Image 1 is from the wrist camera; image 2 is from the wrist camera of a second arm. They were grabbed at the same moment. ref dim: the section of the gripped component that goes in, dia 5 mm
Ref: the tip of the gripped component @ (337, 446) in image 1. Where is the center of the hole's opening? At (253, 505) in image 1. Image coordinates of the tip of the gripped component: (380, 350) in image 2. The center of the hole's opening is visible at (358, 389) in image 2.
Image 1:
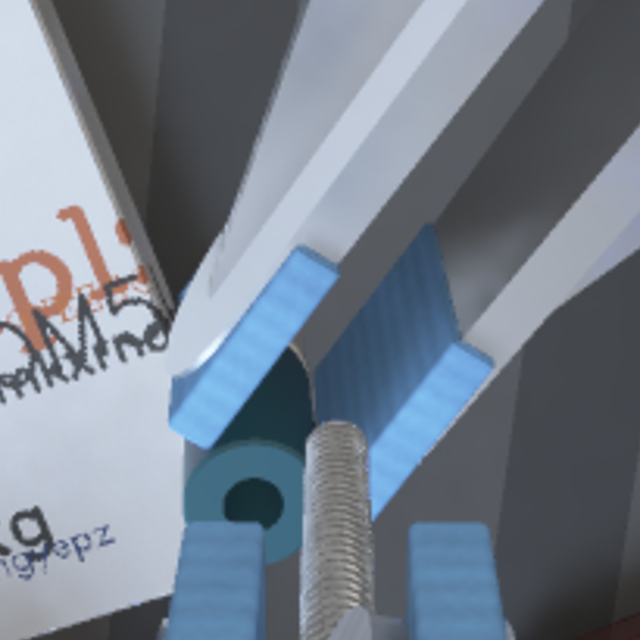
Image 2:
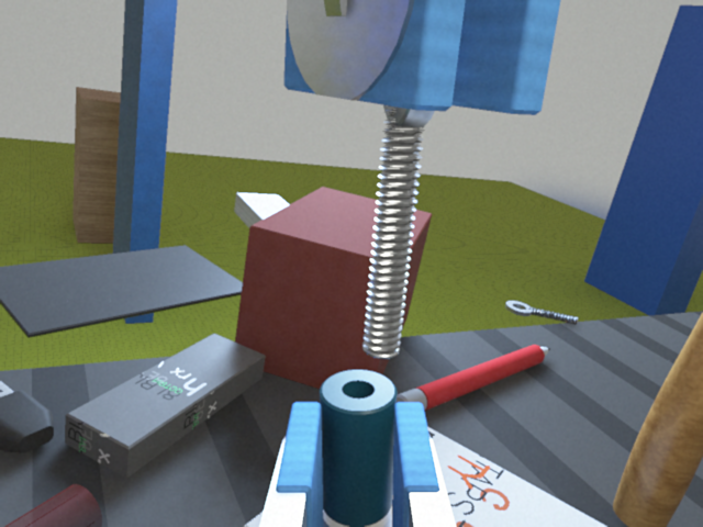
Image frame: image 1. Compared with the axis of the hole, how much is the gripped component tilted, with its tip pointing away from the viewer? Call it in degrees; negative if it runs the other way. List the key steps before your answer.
Tip at (337, 446)
20 mm back along its center line: (337, 589)
If it were straight, that would be at (360, 590)
The difference has a component of 3.3 px toward the viewer
At about 13.06 px/mm, that's 3.3 / 13.06 = 0.3 mm
Its back end leans asin(0.3 / 20) = 1° that way, so its tip points away from the viewer
Answer: 1
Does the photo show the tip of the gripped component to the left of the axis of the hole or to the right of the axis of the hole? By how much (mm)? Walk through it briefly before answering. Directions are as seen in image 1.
Tip at (337, 446), hole at (253, 505)
Gap along the axis ≈ 16.1 mm
Pushed straight in, it lands at (323, 358)
Its miss has a component of 84.3 px to the right
Scale that way ≈ 11.22 px/mm
Offset = 84.3 / 11.22 = 7.5 mm
Answer: right, 7.5 mm
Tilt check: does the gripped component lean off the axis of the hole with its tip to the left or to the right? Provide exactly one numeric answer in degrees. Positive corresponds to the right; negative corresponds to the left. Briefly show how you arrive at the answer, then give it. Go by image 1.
Tip at (337, 446)
20 mm back along its center line: (337, 589)
If it were straight, that would be at (360, 590)
The difference has a component of 22.6 px to the left
At about 14.95 px/mm, that's 22.6 / 14.95 = 1.5 mm
Its back end leans asin(1.5 / 20) = 4° that way, so its tip points to the right
Answer: 4
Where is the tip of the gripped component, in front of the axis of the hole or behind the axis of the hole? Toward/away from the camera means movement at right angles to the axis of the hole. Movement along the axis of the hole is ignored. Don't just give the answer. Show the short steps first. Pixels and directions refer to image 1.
Image 1: tip at (337, 446), hole at (253, 505)
Image 2: tip at (380, 350), hole at (358, 389)
Let g be the gap along the axis, d the offset away from image 1's camera, and s the offset to the right in image 1
s ≈ 7.5 mm
In image 1 it looks -4.1 mm out along the axis: 0.5 g + 0.86 d - 0.04 s = -4.1
In image 2 it looks 5.0 mm out along the axis: 0.84 g + 0.42 d - 0.35 s = 5.0
Solving: g = 15.9 mm, d = -13.7 mm
Answer: in front
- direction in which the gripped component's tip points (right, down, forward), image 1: [0.00, -0.27, 0.96]
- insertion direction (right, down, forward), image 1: [-0.08, -0.28, 0.96]
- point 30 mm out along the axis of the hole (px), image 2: (361, 216)
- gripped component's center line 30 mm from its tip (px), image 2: (405, 117)
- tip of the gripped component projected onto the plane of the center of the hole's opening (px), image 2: (377, 450)
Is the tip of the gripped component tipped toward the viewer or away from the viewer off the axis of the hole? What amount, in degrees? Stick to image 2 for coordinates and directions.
toward, 2 degrees
